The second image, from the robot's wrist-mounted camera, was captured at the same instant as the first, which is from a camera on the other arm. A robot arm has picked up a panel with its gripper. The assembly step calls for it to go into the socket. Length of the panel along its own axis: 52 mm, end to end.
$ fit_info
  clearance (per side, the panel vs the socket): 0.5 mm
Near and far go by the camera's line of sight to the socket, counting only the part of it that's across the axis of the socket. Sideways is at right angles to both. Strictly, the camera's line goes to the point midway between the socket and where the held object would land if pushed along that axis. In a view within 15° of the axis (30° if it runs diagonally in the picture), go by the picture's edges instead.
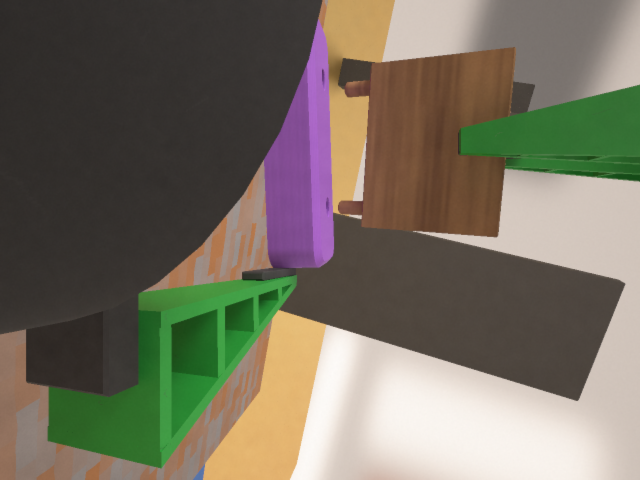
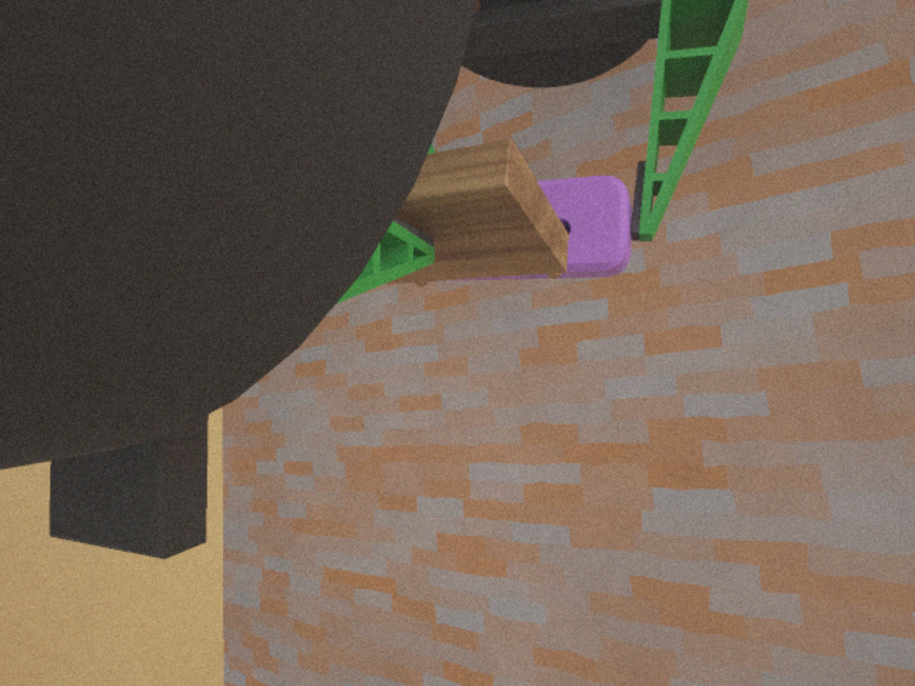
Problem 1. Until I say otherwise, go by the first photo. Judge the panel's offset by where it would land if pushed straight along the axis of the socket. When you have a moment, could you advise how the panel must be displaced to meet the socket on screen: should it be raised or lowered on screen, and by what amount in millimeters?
Raised, 2.2 mm
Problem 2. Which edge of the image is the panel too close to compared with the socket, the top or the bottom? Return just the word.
bottom
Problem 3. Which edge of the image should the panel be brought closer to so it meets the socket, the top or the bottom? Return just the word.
top
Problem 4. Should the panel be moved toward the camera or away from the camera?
toward the camera
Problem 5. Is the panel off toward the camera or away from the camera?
away from the camera
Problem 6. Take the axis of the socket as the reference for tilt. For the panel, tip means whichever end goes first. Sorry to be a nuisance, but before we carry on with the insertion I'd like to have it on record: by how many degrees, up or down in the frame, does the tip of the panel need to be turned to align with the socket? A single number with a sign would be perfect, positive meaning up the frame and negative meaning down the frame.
-3°
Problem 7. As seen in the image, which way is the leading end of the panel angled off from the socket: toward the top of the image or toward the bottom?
top
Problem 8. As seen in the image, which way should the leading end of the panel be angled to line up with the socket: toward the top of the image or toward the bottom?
bottom
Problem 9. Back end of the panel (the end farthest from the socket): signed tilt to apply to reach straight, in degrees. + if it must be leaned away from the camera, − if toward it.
15°
